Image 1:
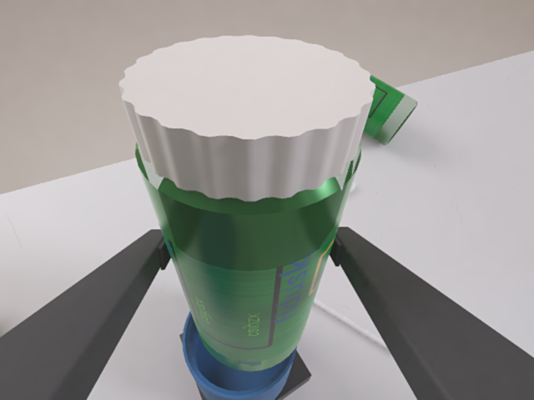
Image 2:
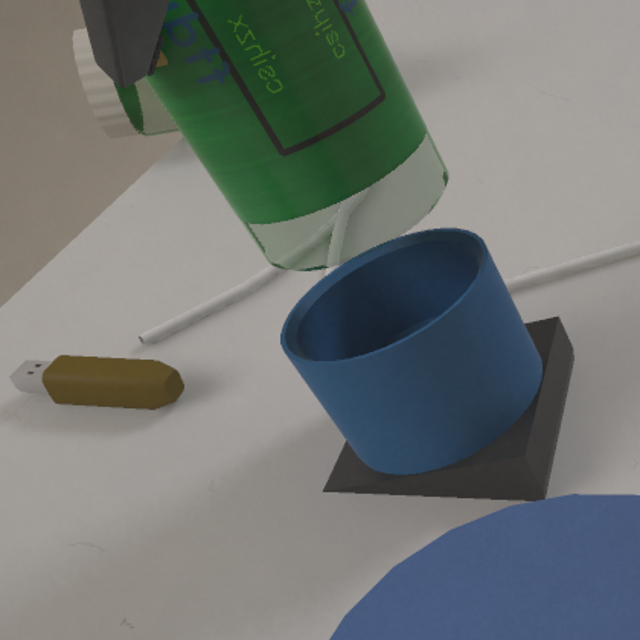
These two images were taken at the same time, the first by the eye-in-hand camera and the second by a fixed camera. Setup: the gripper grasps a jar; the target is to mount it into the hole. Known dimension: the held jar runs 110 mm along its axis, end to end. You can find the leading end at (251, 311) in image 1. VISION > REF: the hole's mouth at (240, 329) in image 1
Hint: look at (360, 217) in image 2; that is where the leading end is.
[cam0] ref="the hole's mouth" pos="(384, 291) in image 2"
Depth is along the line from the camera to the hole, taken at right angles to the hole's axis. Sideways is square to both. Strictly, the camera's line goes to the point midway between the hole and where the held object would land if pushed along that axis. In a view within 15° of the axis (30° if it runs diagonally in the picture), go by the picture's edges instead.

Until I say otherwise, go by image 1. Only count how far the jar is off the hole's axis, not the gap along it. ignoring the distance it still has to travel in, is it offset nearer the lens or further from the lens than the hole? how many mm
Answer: further from the lens, 0.8 mm
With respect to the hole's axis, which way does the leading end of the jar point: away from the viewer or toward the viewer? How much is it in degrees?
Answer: 0°
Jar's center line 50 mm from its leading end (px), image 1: (251, 249)
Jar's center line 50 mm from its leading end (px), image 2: (250, 25)
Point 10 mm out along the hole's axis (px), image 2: (365, 259)
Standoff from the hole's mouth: 19.1 mm
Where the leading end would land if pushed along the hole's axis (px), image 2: (395, 277)
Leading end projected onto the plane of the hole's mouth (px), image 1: (251, 327)
